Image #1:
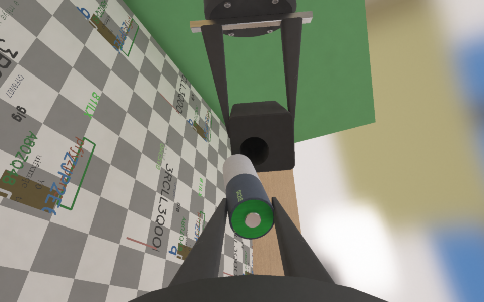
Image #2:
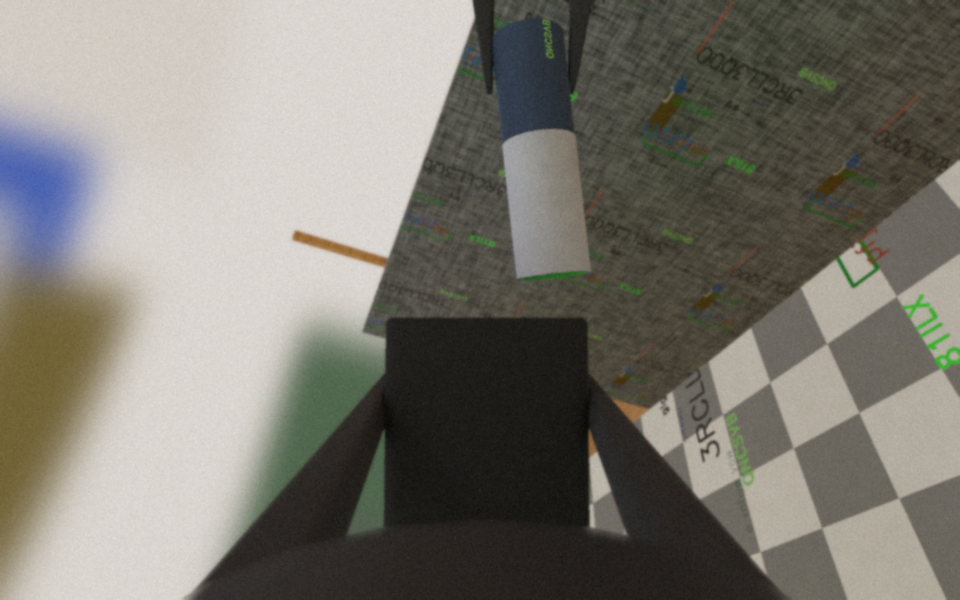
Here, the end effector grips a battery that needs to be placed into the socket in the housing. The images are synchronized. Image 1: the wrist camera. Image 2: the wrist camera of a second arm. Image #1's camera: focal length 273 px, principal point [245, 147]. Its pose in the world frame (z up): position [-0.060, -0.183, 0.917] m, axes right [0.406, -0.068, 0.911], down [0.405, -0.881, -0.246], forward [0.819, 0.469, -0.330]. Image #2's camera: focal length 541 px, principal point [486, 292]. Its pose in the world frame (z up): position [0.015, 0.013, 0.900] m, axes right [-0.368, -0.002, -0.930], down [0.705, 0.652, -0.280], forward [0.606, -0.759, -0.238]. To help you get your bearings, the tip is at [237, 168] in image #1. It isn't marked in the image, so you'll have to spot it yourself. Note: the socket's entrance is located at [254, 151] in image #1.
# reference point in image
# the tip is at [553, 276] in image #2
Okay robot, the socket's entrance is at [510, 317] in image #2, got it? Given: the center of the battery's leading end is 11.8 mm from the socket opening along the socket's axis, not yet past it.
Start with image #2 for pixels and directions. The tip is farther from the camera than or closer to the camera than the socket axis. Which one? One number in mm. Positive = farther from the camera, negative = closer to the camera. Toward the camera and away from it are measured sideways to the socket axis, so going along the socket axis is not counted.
9
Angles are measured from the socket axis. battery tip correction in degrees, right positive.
-6
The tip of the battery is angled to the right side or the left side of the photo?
It is angled to the right side.
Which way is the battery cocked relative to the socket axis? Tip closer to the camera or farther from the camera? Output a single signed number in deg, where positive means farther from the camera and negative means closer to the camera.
1
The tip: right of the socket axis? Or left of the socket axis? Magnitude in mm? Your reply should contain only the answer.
right, 12 mm
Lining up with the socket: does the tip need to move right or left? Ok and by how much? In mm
left, 12 mm
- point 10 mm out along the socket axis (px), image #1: [254, 155]
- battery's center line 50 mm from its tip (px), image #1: [246, 199]
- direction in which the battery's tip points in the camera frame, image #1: [-0.12, -0.25, 0.96]
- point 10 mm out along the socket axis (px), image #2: [510, 280]
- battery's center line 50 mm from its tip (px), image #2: [534, 104]
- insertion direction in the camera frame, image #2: [0.00, 1.00, -0.05]
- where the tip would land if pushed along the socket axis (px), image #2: [553, 317]
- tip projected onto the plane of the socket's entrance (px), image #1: [237, 162]
